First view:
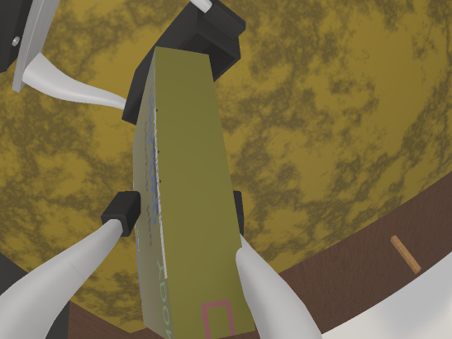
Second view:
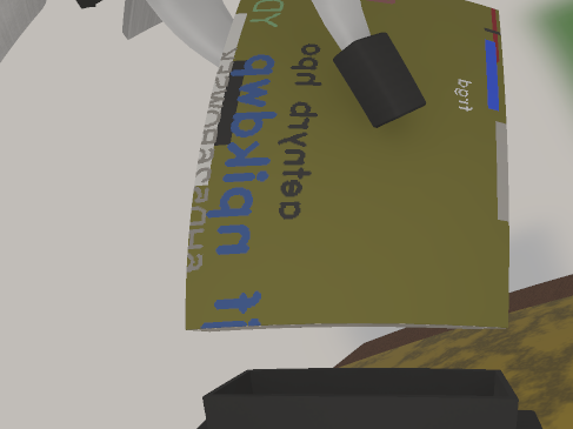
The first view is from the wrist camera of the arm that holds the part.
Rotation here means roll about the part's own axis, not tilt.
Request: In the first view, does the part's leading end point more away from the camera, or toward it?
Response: Away
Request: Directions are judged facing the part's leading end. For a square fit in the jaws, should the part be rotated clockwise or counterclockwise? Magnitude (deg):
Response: 23 degrees clockwise
